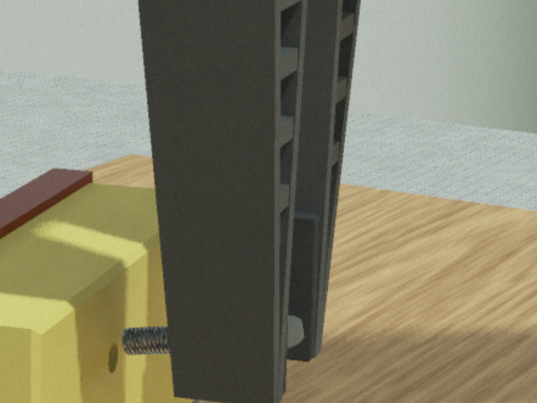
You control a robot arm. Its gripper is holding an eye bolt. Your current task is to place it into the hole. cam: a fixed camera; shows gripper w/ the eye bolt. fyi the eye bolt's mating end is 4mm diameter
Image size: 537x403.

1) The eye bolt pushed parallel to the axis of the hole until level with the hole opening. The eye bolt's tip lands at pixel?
x=115, y=340

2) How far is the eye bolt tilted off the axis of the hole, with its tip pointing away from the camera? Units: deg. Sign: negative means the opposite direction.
10

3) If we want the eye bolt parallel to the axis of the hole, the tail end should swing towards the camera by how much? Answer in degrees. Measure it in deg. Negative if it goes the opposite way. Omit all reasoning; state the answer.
-10

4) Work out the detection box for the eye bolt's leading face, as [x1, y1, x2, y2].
[120, 327, 133, 355]

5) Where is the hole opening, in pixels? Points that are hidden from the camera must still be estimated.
x=113, y=357

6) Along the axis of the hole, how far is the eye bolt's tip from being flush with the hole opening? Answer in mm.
1.7 mm

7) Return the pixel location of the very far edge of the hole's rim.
x=117, y=358

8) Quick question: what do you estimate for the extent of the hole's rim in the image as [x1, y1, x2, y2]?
[108, 342, 118, 373]

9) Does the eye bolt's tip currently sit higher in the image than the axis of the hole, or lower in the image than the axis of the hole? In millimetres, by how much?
2.5 mm higher

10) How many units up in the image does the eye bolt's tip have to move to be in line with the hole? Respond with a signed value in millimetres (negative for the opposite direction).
-2.5

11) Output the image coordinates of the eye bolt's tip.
x=127, y=341

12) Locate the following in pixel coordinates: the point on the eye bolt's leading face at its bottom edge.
x=127, y=355

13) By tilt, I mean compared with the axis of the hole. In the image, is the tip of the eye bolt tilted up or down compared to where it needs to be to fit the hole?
down

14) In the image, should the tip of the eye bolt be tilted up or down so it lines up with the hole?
up

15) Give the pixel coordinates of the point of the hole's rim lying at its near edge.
x=108, y=357
